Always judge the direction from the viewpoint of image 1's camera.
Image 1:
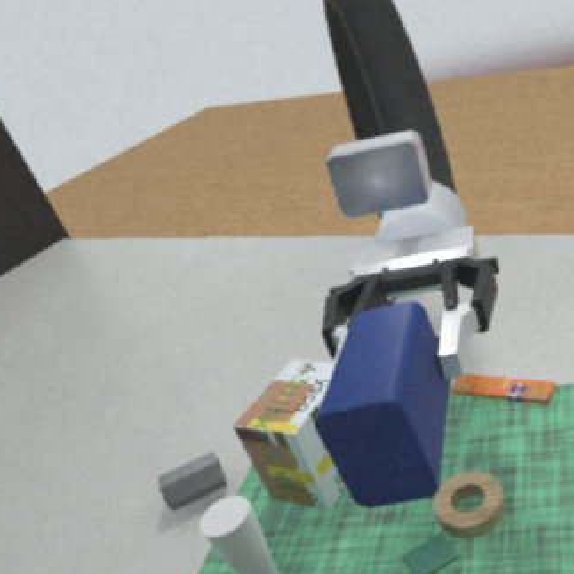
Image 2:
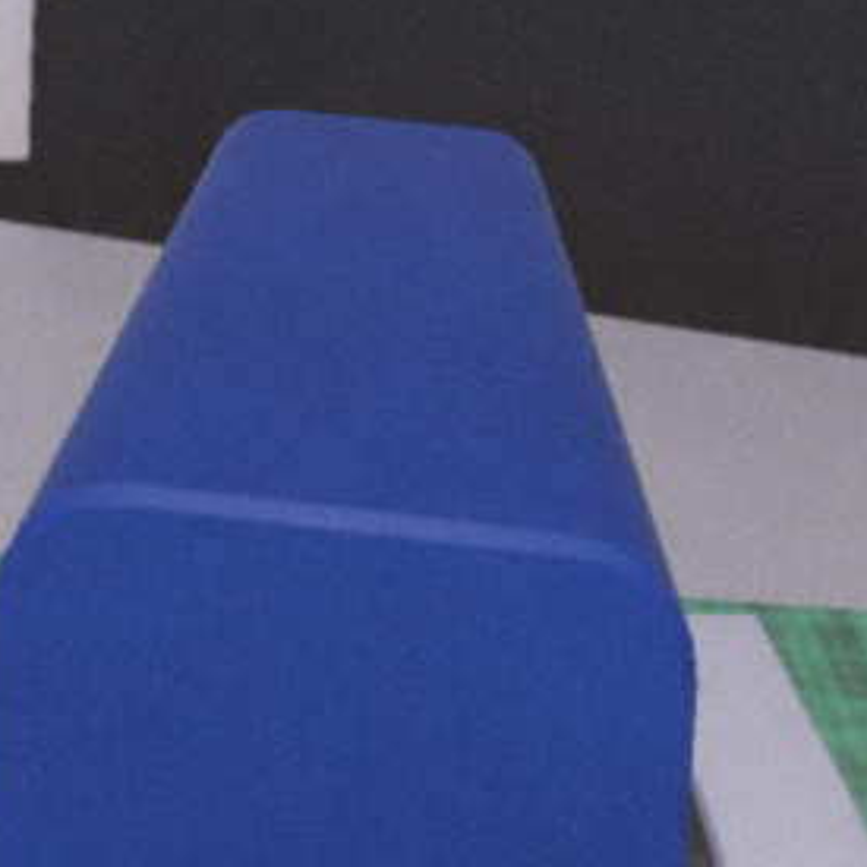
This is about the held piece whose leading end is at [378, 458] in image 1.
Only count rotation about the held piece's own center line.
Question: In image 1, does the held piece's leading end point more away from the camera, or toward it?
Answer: toward
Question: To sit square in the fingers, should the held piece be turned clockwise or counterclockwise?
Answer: clockwise
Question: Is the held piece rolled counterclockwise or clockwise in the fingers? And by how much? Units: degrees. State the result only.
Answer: counterclockwise, 5 degrees
